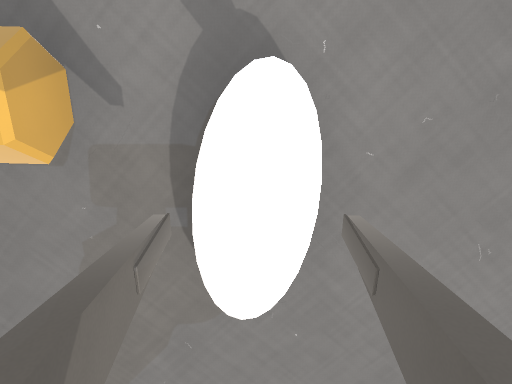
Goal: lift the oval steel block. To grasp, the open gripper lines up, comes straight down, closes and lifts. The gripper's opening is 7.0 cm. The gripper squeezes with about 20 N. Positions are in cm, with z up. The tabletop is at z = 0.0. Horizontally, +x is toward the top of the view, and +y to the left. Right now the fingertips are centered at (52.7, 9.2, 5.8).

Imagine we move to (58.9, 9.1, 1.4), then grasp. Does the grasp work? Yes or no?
No

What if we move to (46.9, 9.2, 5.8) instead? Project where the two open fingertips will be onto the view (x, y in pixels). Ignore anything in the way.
(181, 336) and (331, 337)

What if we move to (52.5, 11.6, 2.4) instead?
(140, 198) and (279, 198)

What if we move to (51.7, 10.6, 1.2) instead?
(166, 204) and (295, 205)

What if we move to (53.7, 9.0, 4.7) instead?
(180, 190) and (344, 191)

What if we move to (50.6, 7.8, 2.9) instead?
(215, 236) and (353, 237)

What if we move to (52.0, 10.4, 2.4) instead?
(164, 206) and (302, 207)

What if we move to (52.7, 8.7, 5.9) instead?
(181, 225) and (354, 226)
